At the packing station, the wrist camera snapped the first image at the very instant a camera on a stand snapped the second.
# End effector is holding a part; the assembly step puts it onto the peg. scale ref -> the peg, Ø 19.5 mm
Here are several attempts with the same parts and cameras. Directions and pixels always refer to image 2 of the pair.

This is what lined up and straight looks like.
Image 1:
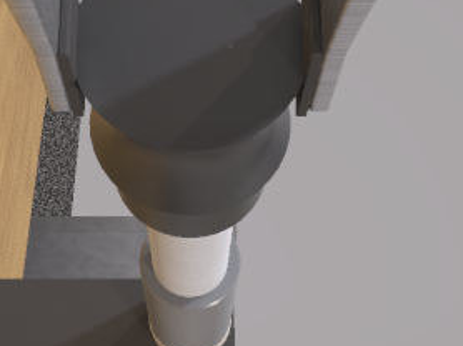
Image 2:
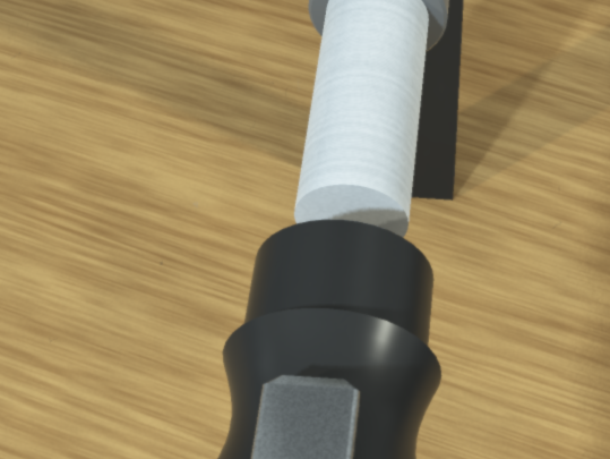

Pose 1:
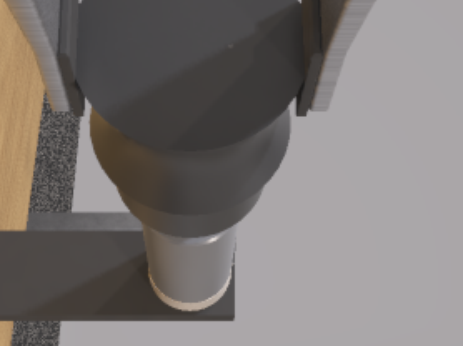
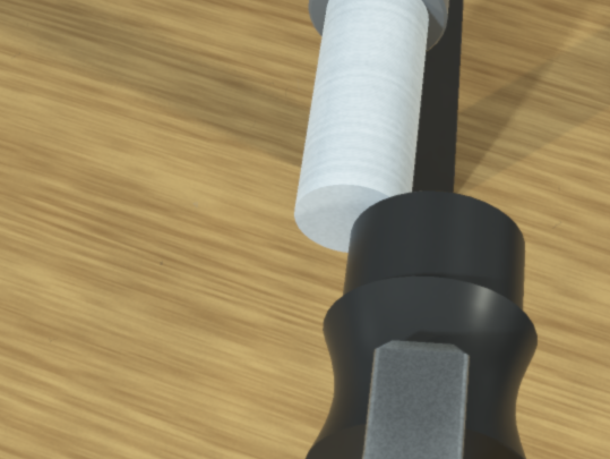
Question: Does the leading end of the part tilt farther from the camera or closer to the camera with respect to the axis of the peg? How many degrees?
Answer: 0°

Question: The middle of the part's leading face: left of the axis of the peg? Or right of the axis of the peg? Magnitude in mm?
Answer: right, 15 mm

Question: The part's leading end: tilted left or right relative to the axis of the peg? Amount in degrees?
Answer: 0°
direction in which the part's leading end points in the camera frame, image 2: [0.05, -0.81, 0.58]
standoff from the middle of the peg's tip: 4 mm

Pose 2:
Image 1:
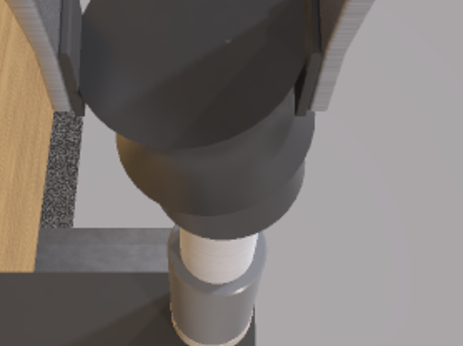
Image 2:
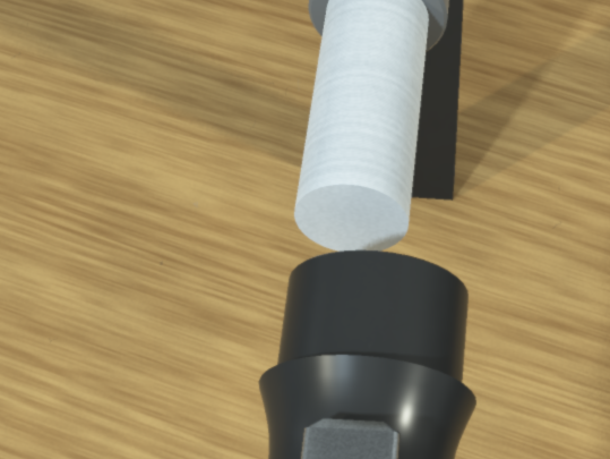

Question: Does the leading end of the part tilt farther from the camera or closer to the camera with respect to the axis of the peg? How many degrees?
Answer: closer, 10°

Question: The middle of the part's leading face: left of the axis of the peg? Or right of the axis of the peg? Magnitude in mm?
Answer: right, 6 mm
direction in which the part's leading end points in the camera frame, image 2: [0.06, -0.90, 0.43]
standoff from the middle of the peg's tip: 14 mm
